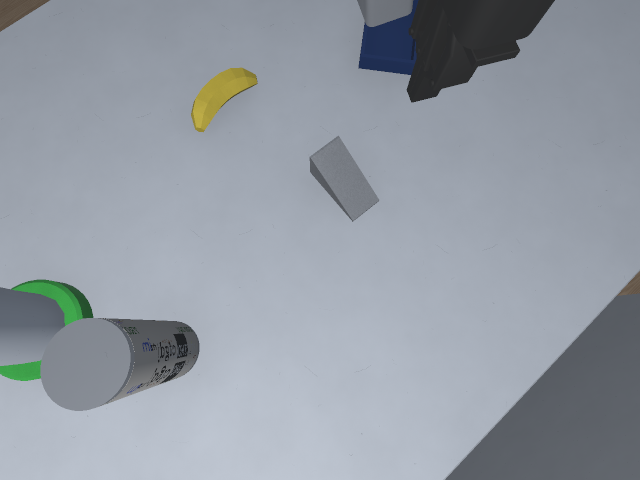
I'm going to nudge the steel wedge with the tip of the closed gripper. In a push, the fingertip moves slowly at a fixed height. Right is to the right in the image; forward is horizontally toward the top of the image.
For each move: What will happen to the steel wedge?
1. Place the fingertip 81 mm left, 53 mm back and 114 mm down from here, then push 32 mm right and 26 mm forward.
It slides, and turns counterclockwise by about 35° (seen from above).
